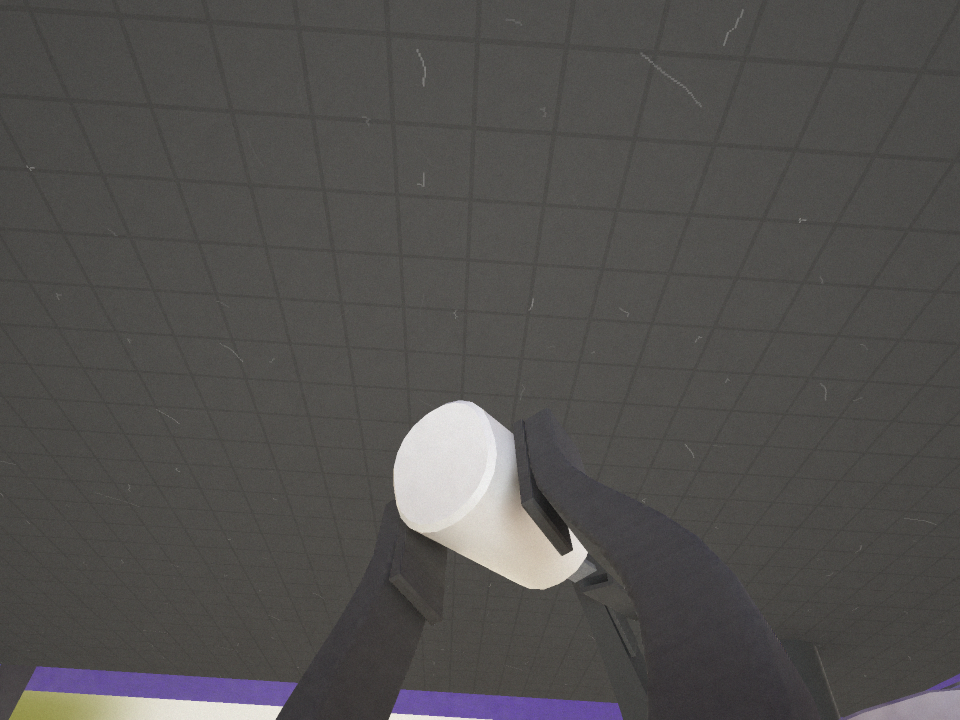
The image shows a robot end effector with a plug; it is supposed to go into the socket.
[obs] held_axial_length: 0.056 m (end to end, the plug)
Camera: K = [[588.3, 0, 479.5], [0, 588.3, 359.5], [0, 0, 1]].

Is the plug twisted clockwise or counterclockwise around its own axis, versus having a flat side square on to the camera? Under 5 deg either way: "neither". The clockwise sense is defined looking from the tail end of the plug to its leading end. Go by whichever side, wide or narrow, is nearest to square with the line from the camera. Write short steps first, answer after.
Across its leading end, its midline runs from [566, 557] to [586, 545]
Square to the camera, that would run from [570, 562] to [582, 540]
So it's rolled about 32° clockwise
So: clockwise

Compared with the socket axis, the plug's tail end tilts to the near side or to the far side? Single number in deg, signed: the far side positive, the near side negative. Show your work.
If it were straight, the plug would be seen about 32° from end-on
It's seen about 33° from end-on
Its tail end leans 33 - 32 = 1° to the far side, so its leading end points to the near side
So: 1

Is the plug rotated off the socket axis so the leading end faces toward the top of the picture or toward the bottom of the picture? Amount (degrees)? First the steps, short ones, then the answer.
Leading end at [576, 551]
50 mm back along its center line: [456, 472]
If it were straight, that would be at [457, 476]
The difference has a component of 2.6 px toward the top of the picture
At about 5.18 px/mm, that's 2.6 / 5.18 = 0.5 mm
Its tail end leans asin(0.5 / 50) = 1° that way, so its leading end points toward the bottom of the picture
So: down, 1 deg

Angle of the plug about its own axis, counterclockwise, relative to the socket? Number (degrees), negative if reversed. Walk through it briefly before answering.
Across its leading end, its midline runs from [566, 557] to [586, 545]
Matched to the socket, that would run from [565, 554] to [587, 548]
So it's rolled about 14° counterclockwise
So: 14

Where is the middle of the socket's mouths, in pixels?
[591, 556]

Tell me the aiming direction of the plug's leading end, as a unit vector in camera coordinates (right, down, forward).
[0.58, 0.52, 0.63]

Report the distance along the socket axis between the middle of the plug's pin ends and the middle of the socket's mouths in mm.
11.5 mm

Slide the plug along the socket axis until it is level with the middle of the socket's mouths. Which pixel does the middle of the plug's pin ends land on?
[596, 564]
